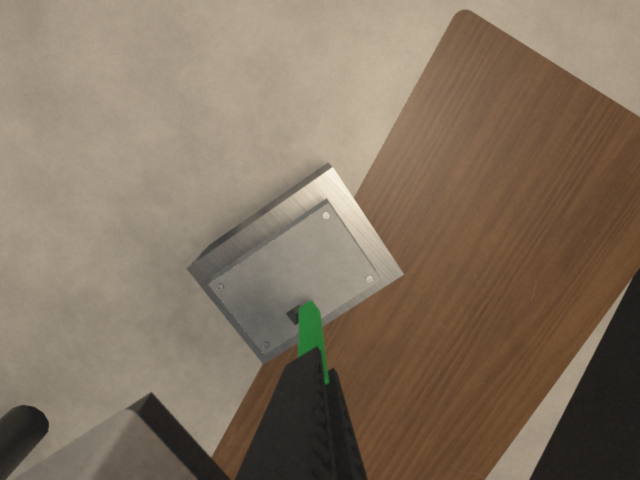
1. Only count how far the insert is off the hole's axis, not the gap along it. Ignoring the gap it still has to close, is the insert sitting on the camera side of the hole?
Yes

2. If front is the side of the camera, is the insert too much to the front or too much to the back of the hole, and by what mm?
Too much to the front, 7.2 mm.

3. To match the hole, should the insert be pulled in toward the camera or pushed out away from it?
Pushed out

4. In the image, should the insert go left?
Yes

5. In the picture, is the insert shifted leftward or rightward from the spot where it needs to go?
It's shifted rightward.
